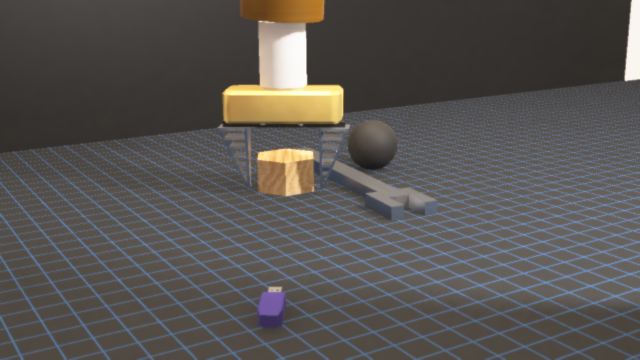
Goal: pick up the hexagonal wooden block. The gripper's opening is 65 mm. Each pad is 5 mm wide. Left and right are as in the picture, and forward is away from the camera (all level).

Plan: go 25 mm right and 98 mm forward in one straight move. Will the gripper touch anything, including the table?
Yes
